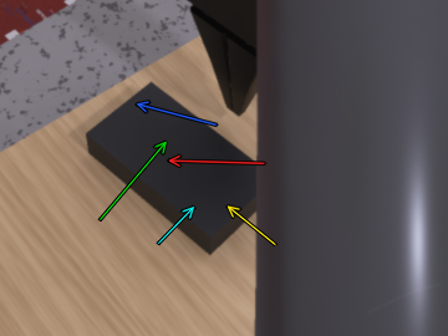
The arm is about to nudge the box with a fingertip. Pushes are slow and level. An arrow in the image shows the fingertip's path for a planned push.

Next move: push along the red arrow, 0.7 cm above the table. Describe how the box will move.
It slides along with almost no turn.
